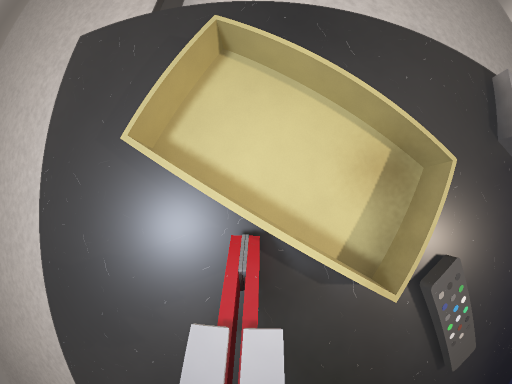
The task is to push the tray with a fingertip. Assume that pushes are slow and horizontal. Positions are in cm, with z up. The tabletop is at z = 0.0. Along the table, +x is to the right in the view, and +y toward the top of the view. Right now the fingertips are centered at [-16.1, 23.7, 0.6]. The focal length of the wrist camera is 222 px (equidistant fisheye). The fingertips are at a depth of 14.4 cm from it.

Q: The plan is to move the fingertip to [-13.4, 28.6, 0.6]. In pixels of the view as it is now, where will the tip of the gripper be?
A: [286, 172]

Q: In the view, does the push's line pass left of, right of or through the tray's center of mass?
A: Through it

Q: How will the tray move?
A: It slides along with almost no turn.
